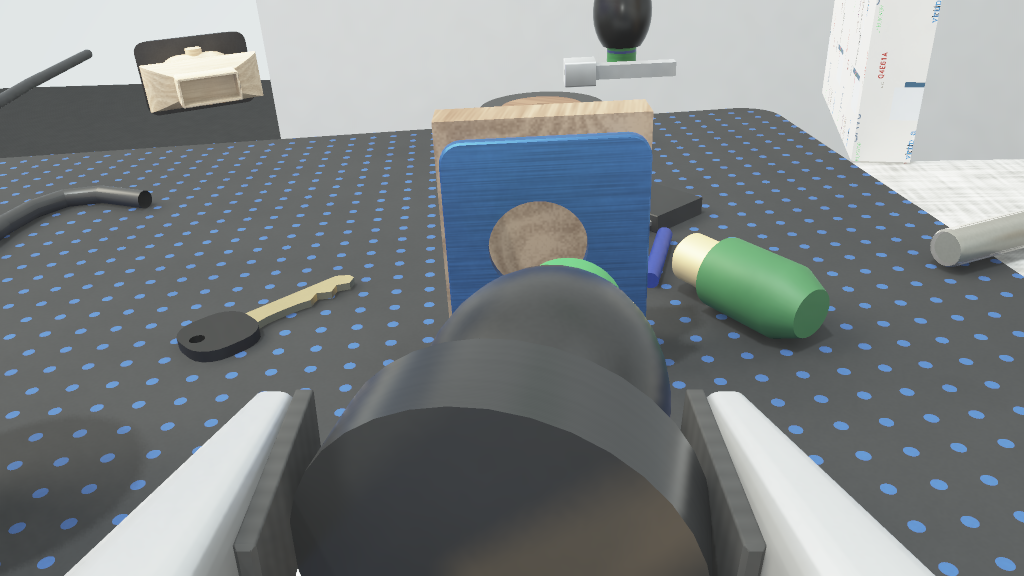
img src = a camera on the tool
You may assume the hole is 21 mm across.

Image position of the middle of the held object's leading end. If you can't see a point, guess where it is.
(571, 302)

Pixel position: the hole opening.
(538, 248)

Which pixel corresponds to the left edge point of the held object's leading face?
(523, 304)

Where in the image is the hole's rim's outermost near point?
(531, 201)

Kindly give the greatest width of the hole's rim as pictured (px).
100

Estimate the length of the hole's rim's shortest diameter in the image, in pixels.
90

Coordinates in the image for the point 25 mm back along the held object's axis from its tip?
(548, 383)

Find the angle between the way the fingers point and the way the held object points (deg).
13

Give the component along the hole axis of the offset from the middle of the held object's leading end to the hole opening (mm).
28.5

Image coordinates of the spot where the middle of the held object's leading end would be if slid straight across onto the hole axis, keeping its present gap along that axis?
(545, 314)

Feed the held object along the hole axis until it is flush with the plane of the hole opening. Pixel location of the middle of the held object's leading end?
(560, 237)

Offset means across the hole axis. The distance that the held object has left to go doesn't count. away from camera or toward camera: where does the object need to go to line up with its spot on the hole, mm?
away from camera, 1.7 mm

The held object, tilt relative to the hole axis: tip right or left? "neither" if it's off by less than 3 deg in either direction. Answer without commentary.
right

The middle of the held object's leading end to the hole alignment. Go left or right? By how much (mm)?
4.8 mm left

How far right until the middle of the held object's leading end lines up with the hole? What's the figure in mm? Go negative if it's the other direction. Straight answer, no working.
-4.8
